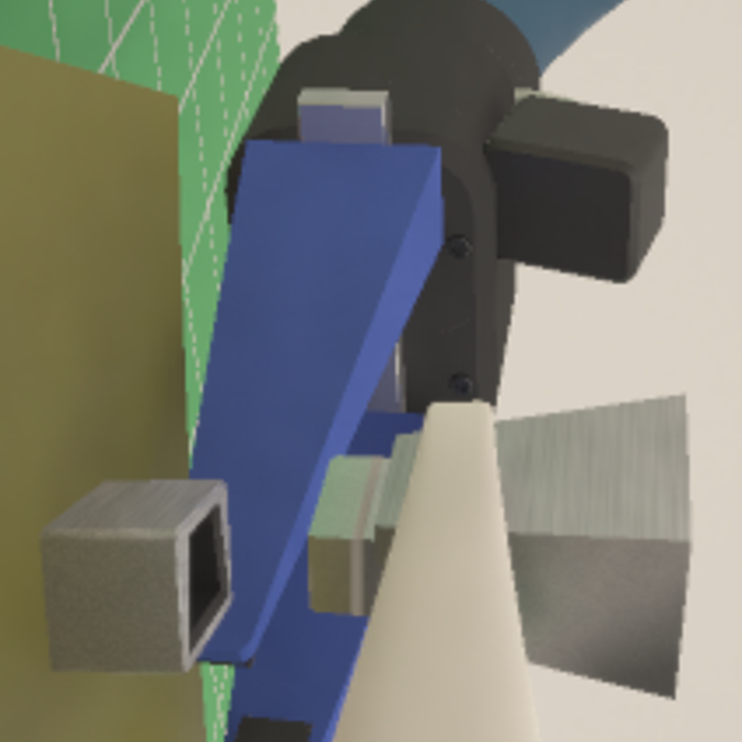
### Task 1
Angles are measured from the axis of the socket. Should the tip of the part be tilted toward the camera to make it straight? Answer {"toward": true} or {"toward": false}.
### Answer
{"toward": true}
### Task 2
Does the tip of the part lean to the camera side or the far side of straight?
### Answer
It leans to the far side, by 3°.
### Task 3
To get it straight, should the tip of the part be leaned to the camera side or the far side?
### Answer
Lean it 3° to the camera side.
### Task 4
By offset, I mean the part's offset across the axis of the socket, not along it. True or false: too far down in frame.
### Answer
False
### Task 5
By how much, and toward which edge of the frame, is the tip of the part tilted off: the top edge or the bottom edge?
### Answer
4° toward the top edge
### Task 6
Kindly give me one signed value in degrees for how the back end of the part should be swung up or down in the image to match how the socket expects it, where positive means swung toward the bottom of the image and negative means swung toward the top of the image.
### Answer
-4°
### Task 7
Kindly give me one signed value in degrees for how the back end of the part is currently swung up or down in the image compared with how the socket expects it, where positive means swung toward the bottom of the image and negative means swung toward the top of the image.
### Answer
+4°
